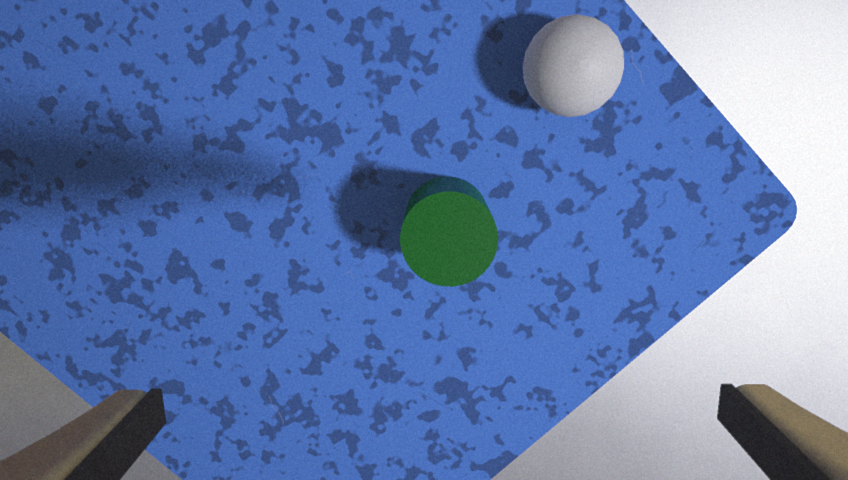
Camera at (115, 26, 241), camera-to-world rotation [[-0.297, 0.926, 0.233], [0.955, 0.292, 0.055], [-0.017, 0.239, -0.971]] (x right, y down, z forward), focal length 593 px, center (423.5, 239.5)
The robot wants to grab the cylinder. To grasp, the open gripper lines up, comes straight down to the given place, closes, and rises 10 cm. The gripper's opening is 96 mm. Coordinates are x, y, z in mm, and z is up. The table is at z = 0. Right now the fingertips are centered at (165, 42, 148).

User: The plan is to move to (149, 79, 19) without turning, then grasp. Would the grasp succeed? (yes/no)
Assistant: no

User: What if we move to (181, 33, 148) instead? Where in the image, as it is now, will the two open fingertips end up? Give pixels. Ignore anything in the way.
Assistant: (98, 468) and (631, 465)
